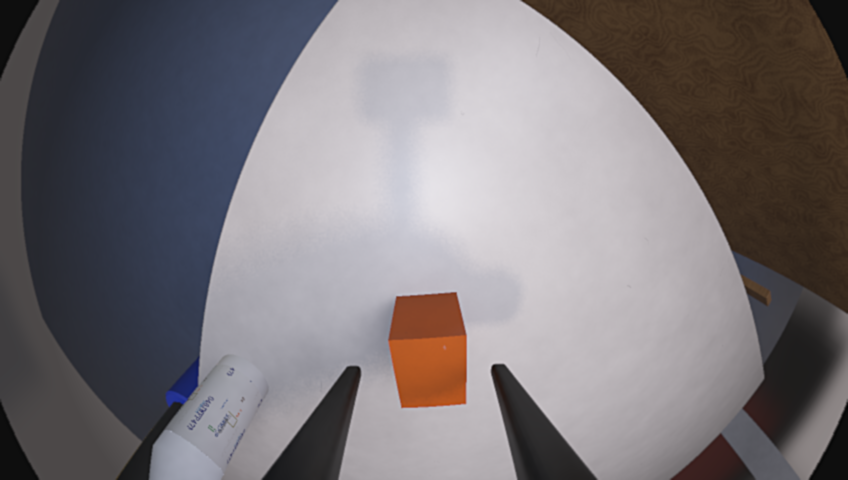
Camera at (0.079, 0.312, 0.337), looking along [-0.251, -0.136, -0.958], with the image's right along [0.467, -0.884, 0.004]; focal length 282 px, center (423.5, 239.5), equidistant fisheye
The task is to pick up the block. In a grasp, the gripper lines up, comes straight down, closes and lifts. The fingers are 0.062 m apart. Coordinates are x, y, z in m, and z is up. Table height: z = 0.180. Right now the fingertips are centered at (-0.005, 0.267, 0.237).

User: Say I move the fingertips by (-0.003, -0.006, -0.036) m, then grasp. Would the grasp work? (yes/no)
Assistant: yes

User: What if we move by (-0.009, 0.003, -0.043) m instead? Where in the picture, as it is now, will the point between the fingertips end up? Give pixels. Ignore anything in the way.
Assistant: (413, 331)
